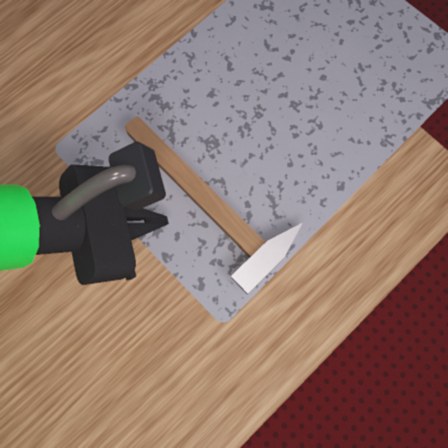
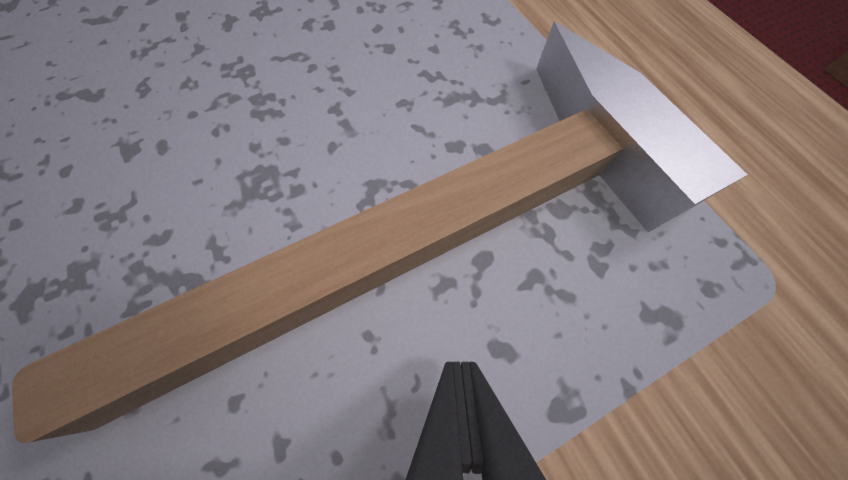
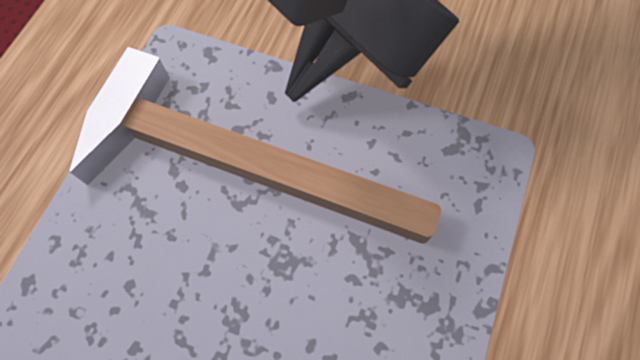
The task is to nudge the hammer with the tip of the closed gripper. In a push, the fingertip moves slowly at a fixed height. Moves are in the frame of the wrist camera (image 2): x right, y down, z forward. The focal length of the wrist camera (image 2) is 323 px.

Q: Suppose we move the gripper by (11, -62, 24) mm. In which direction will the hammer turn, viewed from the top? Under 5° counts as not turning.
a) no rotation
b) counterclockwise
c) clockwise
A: c

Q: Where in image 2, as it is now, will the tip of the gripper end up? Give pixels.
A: (483, 170)

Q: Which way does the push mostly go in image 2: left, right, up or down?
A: up

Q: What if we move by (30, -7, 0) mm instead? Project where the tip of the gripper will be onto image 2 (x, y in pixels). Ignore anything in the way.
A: (562, 340)
